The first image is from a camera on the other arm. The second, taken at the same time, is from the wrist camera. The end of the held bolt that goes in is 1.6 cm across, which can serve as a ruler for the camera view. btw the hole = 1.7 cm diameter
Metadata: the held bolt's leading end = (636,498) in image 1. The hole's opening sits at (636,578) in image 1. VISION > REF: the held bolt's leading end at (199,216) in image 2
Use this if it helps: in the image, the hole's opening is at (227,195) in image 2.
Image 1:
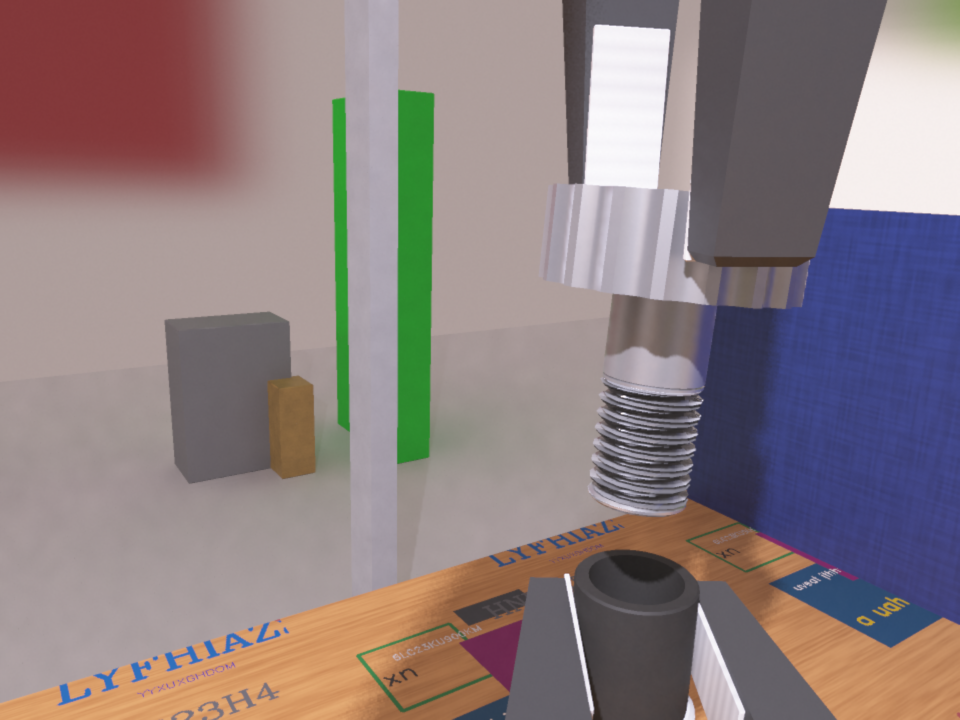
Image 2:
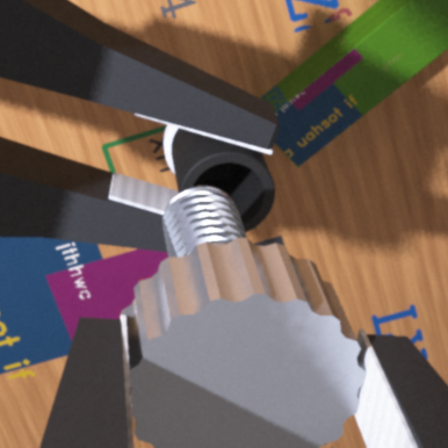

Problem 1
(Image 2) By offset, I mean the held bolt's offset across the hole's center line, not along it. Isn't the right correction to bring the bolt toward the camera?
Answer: No

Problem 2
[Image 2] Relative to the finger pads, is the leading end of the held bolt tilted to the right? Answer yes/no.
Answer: no

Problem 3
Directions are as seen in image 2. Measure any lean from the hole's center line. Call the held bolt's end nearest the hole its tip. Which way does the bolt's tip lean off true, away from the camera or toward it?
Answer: Toward

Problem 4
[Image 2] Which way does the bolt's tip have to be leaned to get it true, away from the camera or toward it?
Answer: Away

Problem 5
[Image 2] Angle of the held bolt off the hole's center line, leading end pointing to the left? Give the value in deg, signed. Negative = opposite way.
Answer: 1.0
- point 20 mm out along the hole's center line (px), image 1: (645,474)
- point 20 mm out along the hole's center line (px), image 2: (241,243)
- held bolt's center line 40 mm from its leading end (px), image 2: (236,358)
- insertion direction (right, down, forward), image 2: [0.00, -0.32, 0.95]
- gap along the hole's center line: 20.1 mm
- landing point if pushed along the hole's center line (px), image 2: (189,171)
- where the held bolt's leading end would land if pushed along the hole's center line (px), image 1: (626,610)
